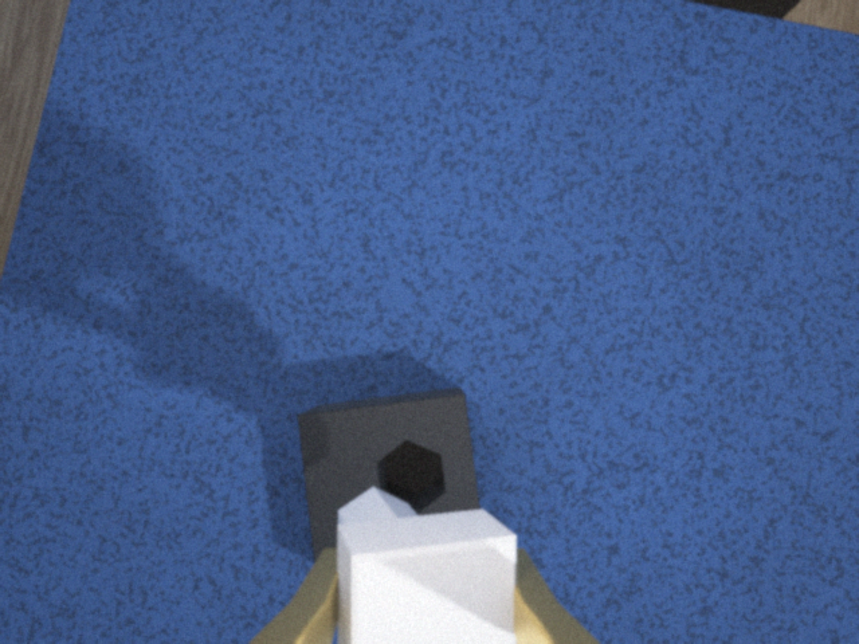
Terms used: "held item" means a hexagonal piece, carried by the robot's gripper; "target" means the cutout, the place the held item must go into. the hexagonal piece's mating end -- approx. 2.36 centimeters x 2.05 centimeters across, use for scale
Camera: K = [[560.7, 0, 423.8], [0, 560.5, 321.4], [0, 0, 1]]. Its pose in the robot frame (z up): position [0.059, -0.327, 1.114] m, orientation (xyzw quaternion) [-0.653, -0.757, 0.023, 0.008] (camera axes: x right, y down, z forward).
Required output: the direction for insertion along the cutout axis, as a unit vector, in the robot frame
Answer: [0.00, 0.00, -1.00]

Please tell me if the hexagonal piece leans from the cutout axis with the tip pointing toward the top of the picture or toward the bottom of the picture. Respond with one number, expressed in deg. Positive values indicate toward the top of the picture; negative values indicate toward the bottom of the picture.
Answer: 2

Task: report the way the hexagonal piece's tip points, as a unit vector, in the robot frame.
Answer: [0.01, -0.32, -0.95]

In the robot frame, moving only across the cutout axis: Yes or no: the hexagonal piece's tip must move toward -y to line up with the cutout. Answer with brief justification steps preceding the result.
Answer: Move to the right ≈ 9.5 mm, along [-0.15, 0.99, 0.00]
Move toward the bottom of the picture ≈ -4.6 mm, along [0.99, 0.15, 0.00]
y: 9.5 × 0.99 + -4.6 × 0.15 = 8.7 mm
So: No

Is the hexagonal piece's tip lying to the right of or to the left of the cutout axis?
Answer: Left

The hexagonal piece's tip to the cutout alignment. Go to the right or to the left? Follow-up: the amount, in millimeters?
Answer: Right, 9.5 mm

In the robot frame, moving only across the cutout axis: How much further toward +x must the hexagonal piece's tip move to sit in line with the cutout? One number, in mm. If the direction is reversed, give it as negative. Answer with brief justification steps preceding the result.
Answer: Move to the right ≈ 9.5 mm, along [-0.15, 0.99, 0.00]
Move toward the bottom of the picture ≈ -4.6 mm, along [0.99, 0.15, 0.00]
x: 9.5 × -0.15 + -4.6 × 0.99 = -6.0 mm
So: -6.0

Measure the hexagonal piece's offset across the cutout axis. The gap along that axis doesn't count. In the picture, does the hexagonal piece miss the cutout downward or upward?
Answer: It misses downward in the picture.

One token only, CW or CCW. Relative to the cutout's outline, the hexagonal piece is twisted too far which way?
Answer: CW

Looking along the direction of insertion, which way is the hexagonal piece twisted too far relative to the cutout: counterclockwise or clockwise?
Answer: clockwise

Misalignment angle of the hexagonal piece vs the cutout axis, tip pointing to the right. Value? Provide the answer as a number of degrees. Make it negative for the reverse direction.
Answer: -18
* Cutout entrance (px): (411, 477)
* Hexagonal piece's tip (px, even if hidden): (372, 526)
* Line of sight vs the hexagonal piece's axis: 23°
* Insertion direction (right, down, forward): [0.02, 0.05, 1.00]
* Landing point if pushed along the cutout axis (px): (385, 490)
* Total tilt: 19°
